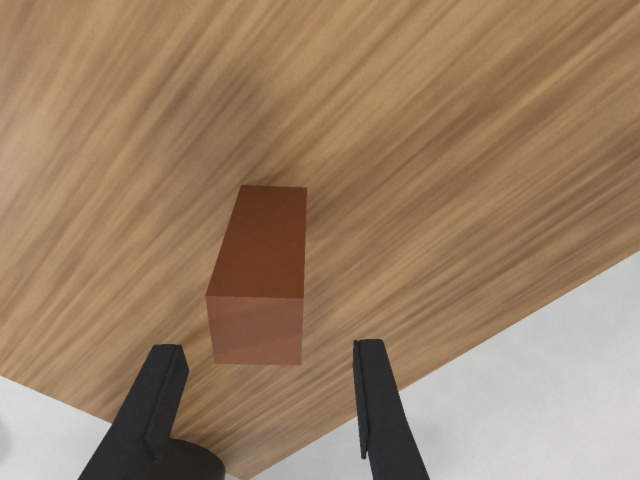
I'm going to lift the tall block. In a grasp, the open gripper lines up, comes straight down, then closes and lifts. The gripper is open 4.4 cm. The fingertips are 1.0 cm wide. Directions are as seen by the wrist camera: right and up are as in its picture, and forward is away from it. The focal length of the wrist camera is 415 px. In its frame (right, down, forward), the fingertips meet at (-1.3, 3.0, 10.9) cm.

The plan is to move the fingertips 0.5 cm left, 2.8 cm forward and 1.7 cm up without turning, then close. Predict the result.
It's held firmly, and lifts cleanly.

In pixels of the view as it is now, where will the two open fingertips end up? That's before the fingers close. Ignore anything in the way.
(196, 282) and (329, 279)

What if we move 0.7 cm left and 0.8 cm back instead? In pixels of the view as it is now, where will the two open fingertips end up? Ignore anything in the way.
(147, 366) and (327, 362)

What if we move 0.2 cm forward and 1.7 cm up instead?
(188, 291) and (352, 287)
